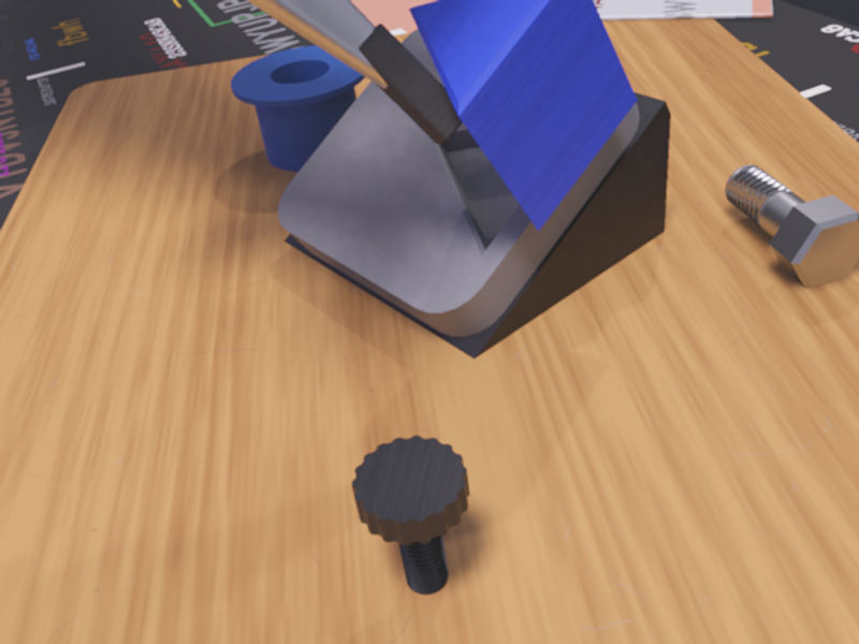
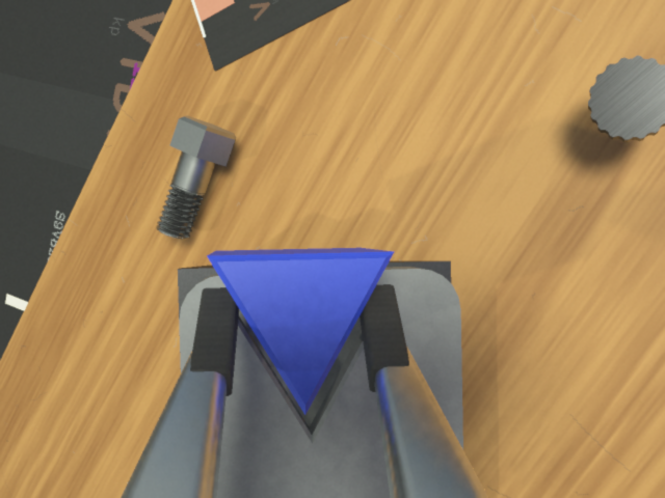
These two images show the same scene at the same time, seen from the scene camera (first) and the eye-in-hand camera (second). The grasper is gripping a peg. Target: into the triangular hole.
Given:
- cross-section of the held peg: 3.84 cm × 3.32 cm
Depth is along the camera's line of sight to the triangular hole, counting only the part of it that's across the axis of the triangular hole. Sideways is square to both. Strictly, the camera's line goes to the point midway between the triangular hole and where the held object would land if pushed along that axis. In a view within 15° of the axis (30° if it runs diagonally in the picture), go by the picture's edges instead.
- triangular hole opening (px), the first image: (500, 159)
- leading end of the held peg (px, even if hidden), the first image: (554, 154)
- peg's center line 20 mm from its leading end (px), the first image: (521, 99)
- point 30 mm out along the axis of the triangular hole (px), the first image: (445, 78)
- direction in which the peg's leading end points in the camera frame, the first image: [0.46, 0.46, 0.76]
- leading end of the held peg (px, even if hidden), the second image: (289, 290)
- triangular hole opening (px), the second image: (309, 343)
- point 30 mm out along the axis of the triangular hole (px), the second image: (322, 365)
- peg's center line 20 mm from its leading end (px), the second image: (295, 297)
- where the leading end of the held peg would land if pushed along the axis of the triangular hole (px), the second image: (289, 289)
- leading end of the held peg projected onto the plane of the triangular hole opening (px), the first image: (557, 160)

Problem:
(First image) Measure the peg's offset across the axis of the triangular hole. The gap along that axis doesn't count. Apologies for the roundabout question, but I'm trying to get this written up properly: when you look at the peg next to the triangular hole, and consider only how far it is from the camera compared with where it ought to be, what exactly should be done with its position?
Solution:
Move it farther from the camera

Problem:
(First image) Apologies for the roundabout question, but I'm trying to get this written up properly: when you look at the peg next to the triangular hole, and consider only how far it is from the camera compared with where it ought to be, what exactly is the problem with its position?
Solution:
It's too close to the camera

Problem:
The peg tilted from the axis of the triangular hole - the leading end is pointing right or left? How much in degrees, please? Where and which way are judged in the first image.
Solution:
0°

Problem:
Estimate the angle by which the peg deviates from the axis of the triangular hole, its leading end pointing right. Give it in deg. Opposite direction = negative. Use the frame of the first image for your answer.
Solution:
0

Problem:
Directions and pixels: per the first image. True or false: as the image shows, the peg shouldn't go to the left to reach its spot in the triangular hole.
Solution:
False

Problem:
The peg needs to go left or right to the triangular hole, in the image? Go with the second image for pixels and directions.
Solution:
Right
